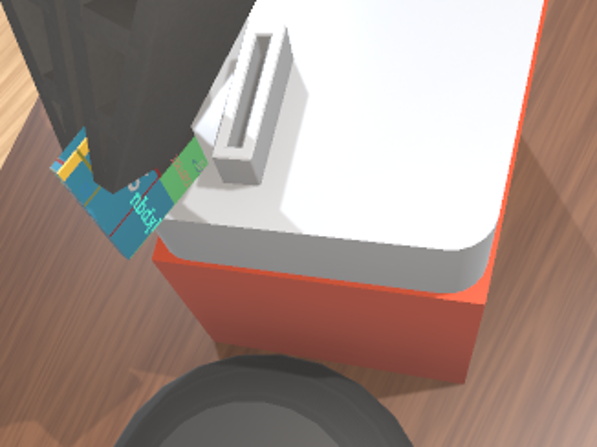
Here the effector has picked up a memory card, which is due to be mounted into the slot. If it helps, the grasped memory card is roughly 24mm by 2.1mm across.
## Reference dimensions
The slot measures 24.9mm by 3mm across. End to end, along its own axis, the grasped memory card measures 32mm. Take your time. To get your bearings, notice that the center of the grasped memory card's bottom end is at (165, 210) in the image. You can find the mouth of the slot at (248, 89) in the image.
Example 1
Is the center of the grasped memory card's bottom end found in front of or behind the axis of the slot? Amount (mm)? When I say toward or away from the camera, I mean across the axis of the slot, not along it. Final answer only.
In front, 19 mm
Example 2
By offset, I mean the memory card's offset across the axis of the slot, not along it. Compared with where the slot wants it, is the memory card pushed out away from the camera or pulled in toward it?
Pulled in
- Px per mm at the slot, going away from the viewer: 4.2
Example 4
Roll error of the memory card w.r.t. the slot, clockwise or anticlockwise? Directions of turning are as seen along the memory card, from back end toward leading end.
Clockwise
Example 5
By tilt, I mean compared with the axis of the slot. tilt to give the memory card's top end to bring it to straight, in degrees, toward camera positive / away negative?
+2°
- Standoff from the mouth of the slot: 4 mm
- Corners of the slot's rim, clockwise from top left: (256, 34), (270, 34), (240, 146), (226, 145)
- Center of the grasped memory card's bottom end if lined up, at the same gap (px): (244, 77)
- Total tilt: 2°
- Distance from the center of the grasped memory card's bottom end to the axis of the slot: 30 mm
